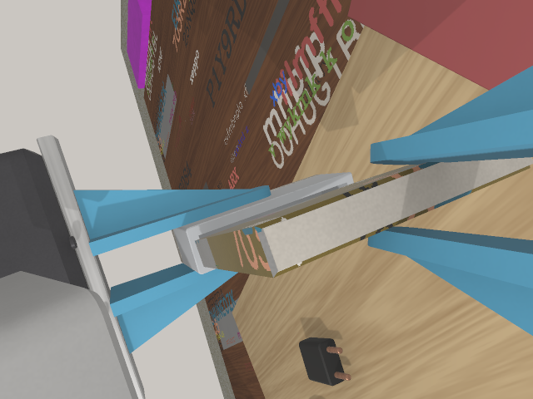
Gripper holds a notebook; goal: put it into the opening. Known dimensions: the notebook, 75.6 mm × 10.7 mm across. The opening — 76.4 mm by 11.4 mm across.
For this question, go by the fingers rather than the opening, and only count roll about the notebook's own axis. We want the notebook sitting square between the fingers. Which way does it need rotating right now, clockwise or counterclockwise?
It needs rotating clockwise, by 19°.
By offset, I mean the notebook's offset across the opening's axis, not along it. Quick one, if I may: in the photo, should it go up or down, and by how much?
Up, 1.3 mm
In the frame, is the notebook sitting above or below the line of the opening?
Below
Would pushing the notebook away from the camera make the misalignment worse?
No
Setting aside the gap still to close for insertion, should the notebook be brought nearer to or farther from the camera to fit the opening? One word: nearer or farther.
farther
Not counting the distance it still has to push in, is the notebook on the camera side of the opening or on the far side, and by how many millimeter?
On the camera side, 3.3 mm.
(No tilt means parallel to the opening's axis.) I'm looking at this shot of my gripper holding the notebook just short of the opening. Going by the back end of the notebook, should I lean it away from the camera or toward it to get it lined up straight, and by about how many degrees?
Away from the camera, 9°
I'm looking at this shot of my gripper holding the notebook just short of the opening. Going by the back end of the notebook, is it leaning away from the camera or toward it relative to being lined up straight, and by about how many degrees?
Toward the camera, 9°
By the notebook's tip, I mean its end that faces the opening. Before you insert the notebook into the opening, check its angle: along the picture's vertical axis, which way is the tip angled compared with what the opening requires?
Down
